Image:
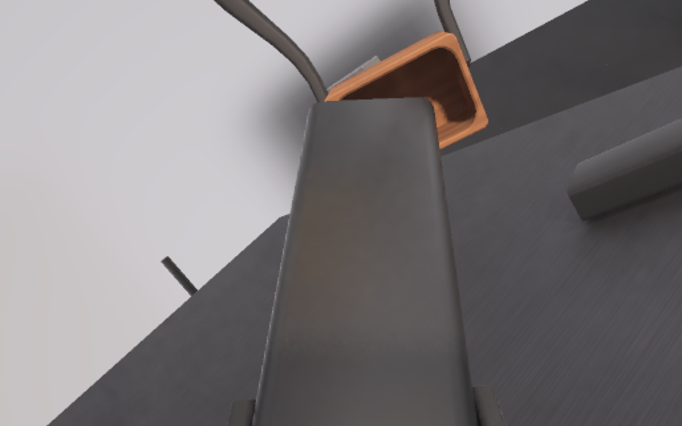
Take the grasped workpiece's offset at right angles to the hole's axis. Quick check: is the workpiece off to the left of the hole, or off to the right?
It's off to the left.
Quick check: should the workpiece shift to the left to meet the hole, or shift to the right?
It should shift to the right.
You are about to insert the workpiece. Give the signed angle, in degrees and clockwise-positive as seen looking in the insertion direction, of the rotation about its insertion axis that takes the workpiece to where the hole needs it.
-23°
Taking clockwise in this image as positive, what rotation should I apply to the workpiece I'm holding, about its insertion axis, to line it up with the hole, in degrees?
-23°
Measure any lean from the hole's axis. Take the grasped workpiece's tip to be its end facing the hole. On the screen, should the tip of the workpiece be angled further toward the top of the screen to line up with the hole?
No
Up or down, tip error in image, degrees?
Up 17°
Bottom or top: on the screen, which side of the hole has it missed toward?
bottom
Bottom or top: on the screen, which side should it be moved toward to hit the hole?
top
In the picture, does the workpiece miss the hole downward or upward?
It misses downward in the picture.
